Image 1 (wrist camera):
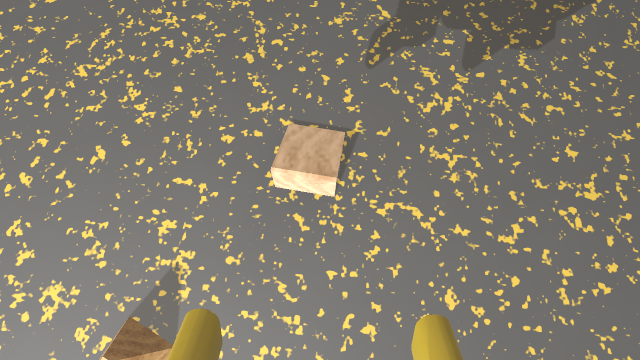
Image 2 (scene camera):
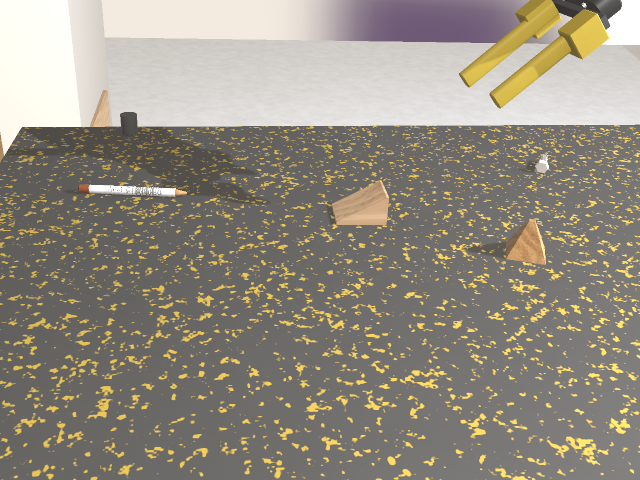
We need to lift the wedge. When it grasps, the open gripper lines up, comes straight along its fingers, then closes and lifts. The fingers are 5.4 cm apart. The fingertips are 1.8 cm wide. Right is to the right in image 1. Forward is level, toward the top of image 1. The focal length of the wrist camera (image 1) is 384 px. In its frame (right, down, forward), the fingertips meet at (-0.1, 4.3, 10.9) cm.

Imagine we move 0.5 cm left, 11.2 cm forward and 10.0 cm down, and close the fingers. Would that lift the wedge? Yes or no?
Yes

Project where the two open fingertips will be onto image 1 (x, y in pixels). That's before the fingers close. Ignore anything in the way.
(267, 142) and (352, 144)
